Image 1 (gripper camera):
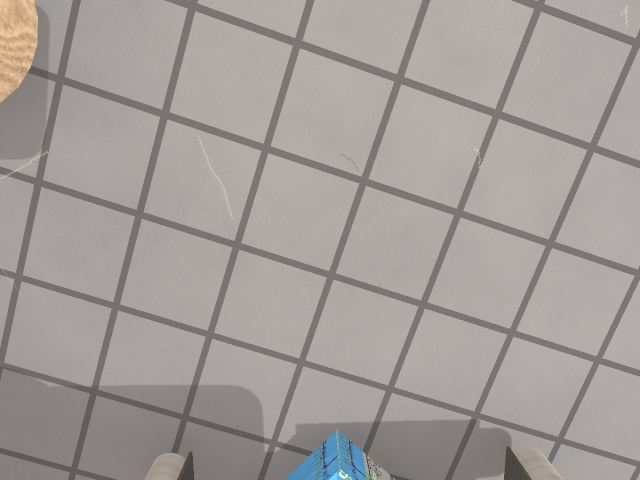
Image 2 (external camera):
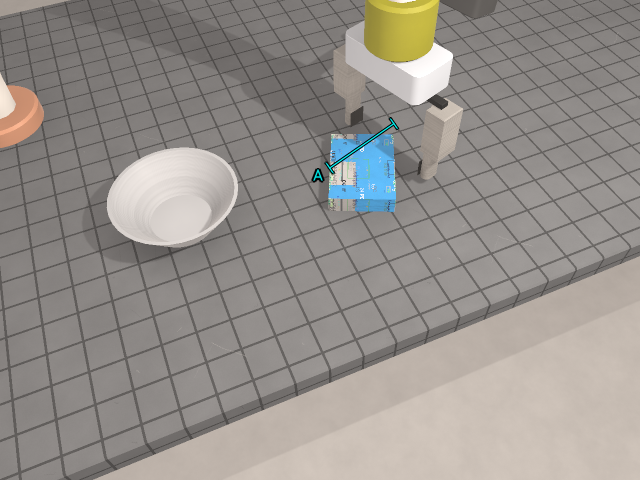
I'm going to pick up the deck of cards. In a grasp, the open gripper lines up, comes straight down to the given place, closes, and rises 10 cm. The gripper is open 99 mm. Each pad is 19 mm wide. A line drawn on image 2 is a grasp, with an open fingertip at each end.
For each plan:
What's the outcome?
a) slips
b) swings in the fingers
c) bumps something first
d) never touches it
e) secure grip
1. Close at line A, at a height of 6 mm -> c
